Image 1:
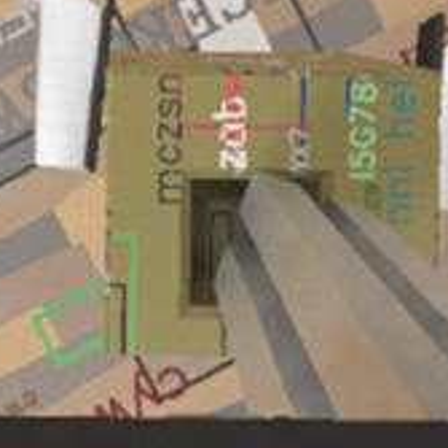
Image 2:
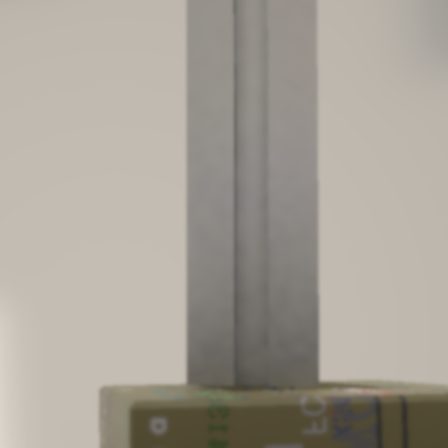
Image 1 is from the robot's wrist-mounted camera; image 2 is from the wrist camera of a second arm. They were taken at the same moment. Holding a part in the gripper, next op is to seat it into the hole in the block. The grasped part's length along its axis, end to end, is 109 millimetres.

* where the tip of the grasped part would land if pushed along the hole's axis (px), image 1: [290, 245]
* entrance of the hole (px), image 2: [287, 386]
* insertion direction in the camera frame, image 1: [0.02, -0.07, 1.00]

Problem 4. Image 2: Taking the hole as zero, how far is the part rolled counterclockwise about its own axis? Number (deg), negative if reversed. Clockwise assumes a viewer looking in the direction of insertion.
-19

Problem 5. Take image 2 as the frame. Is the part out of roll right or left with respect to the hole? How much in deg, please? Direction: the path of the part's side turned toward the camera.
19° left

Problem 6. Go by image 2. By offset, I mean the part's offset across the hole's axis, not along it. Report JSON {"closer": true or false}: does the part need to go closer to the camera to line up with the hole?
{"closer": false}

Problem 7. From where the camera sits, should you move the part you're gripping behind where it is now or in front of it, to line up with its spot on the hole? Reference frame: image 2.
Behind
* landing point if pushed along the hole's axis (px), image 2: [253, 387]
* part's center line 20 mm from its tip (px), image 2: [253, 225]
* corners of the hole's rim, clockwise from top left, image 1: [191, 179], [322, 181], [319, 310], [190, 309]
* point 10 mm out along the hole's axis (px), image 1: [265, 261]
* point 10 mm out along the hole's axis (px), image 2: [285, 306]
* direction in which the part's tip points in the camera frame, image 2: [-0.01, 1.00, -0.04]

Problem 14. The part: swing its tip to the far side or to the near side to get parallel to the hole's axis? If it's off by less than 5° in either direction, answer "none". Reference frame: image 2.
none
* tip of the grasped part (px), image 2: [253, 383]
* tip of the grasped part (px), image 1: [291, 246]
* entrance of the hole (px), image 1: [256, 245]

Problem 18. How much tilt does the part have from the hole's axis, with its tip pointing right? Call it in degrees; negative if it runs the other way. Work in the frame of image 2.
-1
